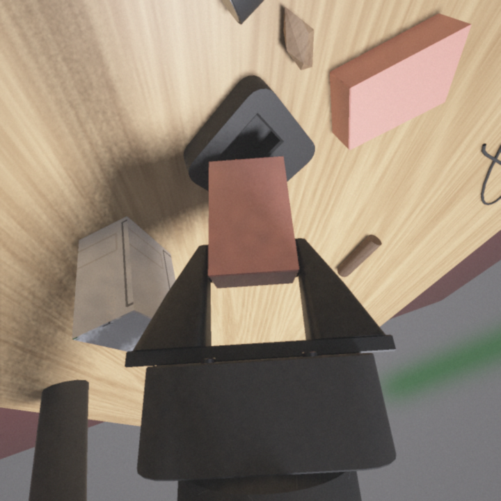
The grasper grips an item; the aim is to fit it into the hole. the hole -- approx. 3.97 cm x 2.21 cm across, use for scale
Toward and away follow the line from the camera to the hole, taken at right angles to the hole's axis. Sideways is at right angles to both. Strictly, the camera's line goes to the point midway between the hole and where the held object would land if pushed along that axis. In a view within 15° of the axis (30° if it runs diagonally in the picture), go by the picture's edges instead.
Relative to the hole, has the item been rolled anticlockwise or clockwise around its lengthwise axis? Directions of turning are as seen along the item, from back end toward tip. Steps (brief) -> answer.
Across its tip, its midline runs from (213,174) to (280,169)
Matched to the hole, that would run from (223,186) to (275,155)
So it's rolled about 37° clockwise
Answer: Clockwise
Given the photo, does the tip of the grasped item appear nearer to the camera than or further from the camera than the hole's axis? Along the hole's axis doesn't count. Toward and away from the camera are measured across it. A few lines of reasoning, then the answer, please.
Tip at (247,171), hole at (244,157)
Gap along the axis ≈ 7.5 mm
Pushed straight in, it lands at (243,164)
Its miss has a component of 5.6 px further from the camera
Scale that way ≈ 1.46 px/mm
Offset = 5.6 / 1.46 = 3.8 mm
Answer: Further
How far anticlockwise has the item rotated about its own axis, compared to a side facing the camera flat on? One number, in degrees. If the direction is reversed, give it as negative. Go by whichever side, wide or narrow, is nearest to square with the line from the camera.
1
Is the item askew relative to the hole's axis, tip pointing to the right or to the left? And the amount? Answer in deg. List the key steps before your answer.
Tip at (247,171)
50 mm back along its center line: (252,254)
If it were straight, that would be at (282,238)
The difference has a component of 35.0 px to the left
At about 2.14 px/mm, that's 35.0 / 2.14 = 16.4 mm
Its back end leans asin(16.4 / 50) = 19° that way, so its tip points to the right
Answer: Right, 19 degrees
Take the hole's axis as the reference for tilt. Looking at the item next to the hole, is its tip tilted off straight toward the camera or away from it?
Its tip is tilted off toward the camera.
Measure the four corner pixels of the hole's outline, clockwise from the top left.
(257,116), (281,141), (233,189), (206,172)
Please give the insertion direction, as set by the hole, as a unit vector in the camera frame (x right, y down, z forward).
[-0.32, -0.77, 0.56]
